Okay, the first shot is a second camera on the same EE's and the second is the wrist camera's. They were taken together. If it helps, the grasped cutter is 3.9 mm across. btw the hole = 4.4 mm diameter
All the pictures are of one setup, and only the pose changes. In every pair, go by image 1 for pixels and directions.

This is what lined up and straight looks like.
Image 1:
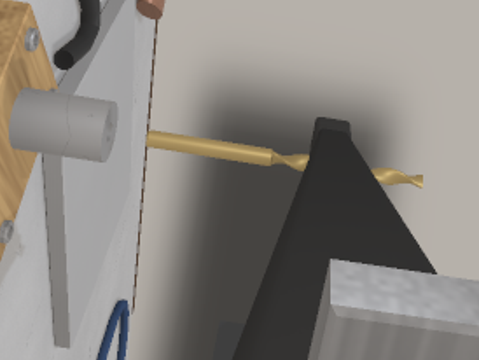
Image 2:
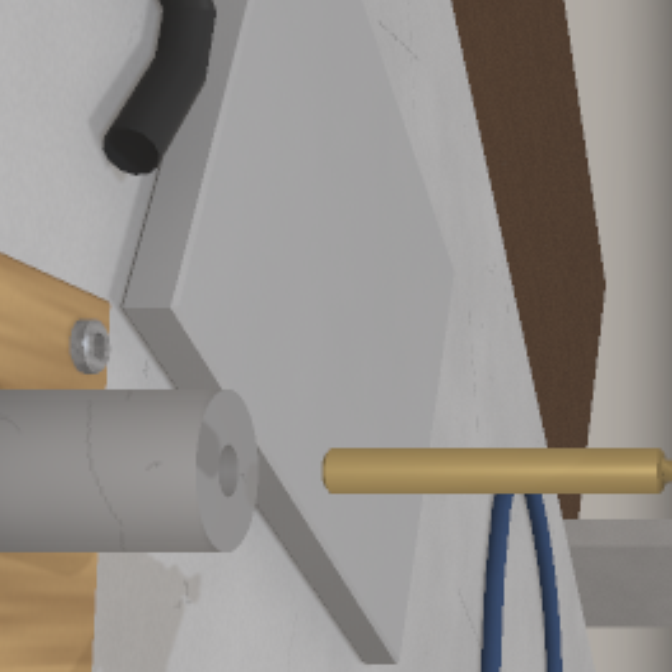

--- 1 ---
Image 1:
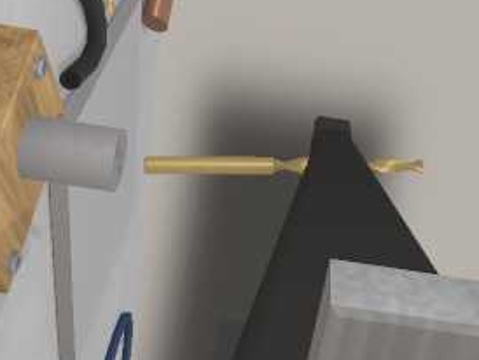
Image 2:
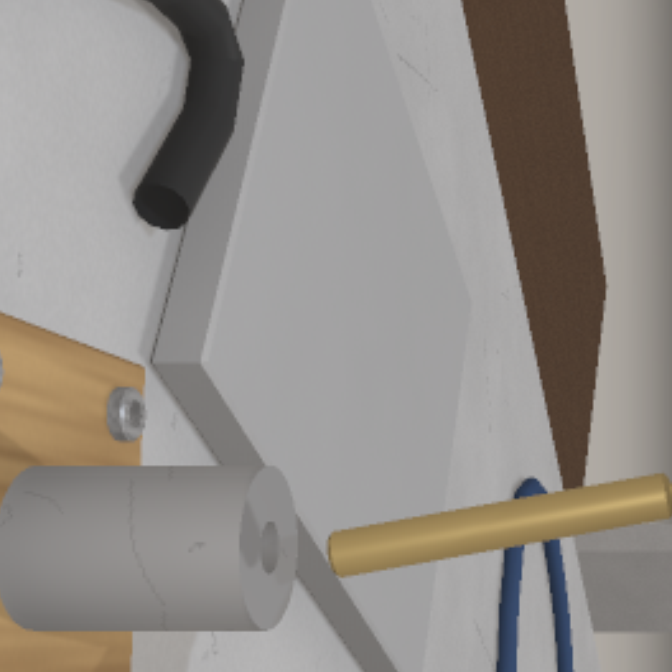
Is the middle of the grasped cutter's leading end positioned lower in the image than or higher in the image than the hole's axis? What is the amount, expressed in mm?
0.1 mm lower
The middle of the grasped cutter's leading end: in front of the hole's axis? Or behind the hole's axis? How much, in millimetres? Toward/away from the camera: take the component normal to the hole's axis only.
1.6 mm in front
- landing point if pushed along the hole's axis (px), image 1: (117, 160)
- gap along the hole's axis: 5.7 mm

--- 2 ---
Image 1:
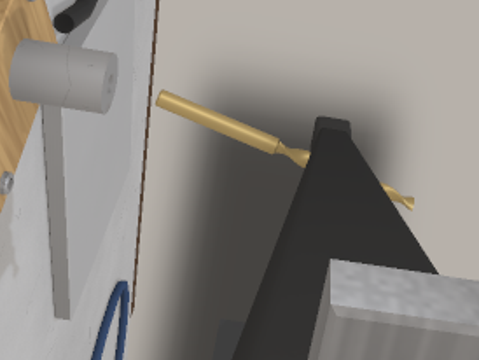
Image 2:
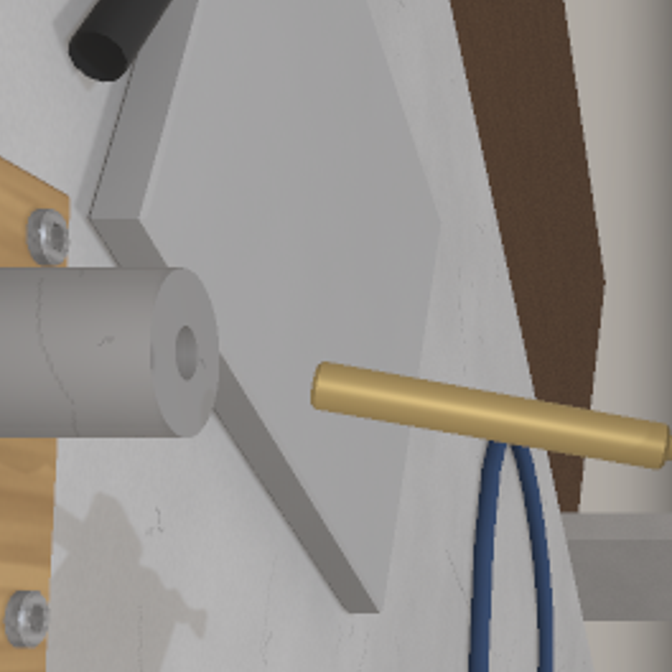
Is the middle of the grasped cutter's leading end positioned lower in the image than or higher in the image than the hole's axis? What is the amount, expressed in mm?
1.2 mm lower
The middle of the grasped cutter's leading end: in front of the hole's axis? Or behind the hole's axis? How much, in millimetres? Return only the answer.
4.1 mm in front
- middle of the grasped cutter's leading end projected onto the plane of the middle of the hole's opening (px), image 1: (105, 88)
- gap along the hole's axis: 11.4 mm

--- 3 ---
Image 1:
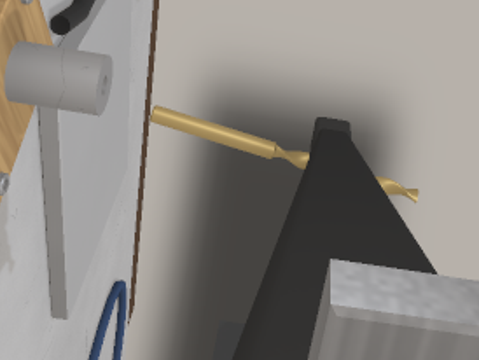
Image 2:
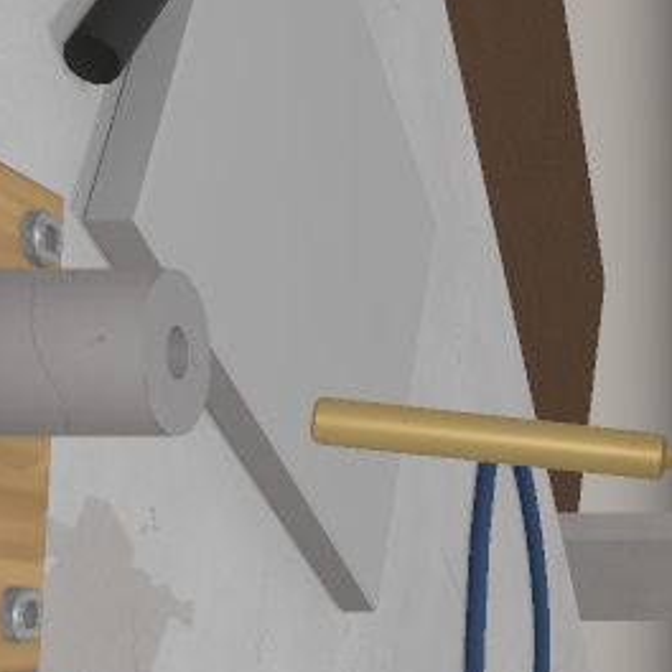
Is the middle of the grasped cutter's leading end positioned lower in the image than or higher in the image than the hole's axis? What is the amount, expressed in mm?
4.3 mm lower
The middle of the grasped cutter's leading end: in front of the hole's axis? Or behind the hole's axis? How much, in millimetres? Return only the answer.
4.2 mm in front
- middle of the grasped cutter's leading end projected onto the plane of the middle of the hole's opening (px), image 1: (96, 104)
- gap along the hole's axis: 12.0 mm

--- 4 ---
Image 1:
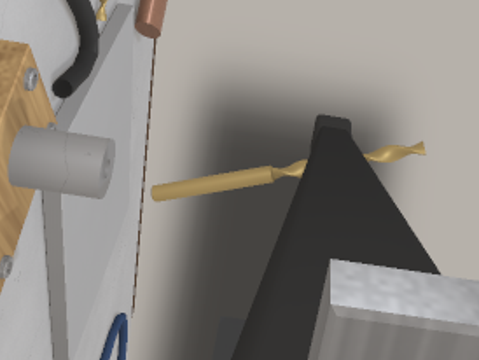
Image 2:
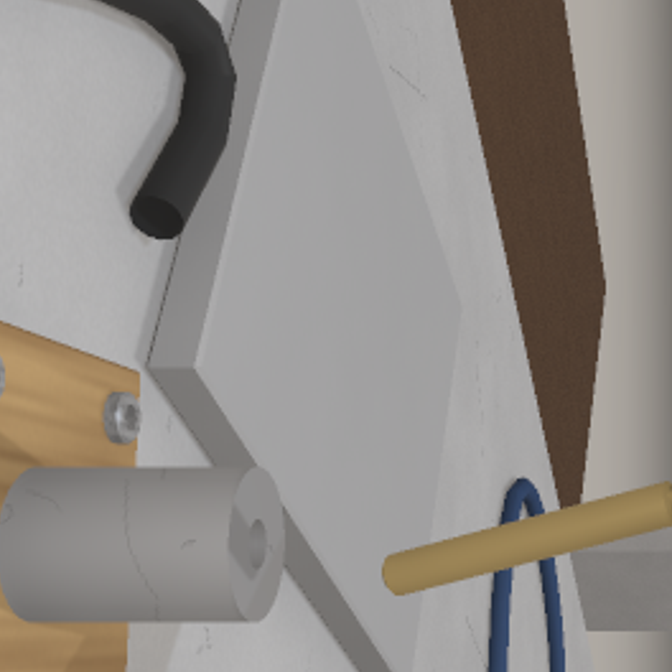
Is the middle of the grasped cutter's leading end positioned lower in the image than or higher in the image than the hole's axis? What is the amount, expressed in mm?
4.0 mm lower
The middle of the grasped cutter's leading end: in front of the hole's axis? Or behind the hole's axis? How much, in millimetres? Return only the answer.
2.7 mm behind
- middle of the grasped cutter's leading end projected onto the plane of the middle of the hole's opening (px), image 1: (106, 186)
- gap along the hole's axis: 10.8 mm

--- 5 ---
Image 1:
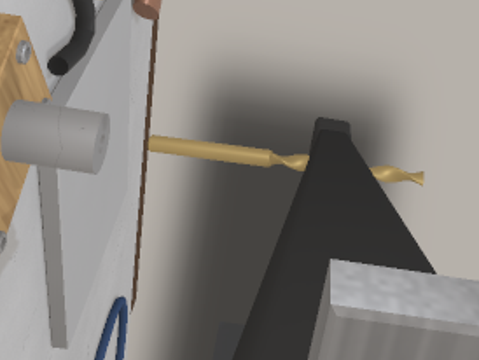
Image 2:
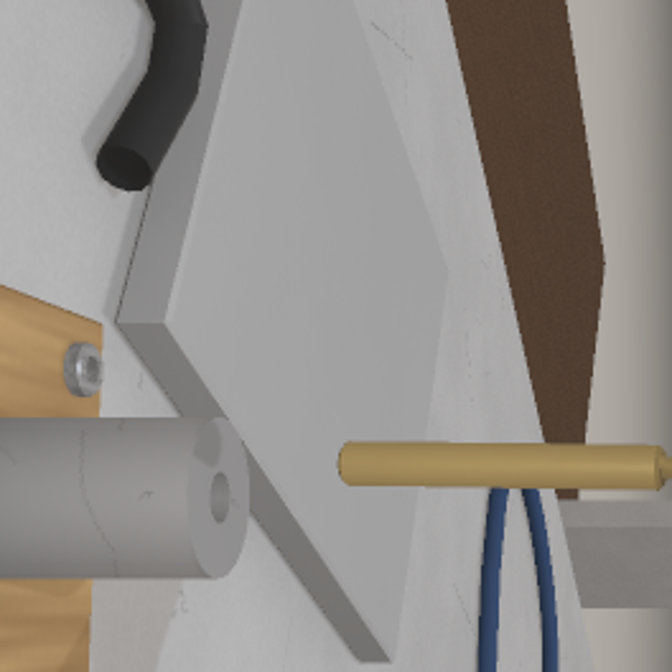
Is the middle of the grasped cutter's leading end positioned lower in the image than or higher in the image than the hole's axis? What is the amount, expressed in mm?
1.9 mm higher
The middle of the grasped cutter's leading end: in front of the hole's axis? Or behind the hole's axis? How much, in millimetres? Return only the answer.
3.6 mm behind
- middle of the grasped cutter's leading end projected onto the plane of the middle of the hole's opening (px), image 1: (106, 136)
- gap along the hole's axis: 9.8 mm
